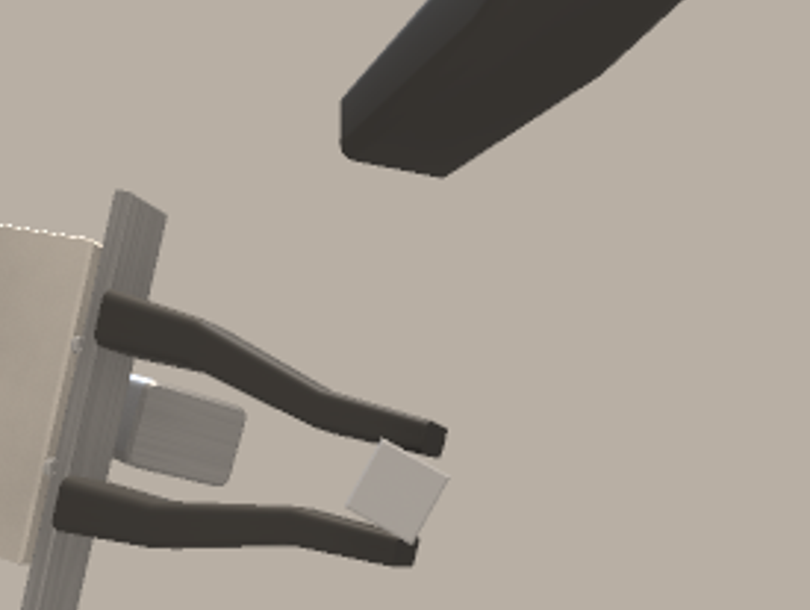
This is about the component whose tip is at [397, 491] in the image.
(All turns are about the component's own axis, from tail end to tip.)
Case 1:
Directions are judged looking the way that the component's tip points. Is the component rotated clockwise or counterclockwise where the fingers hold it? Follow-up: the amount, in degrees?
15° counterclockwise
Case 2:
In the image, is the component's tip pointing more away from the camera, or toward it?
toward
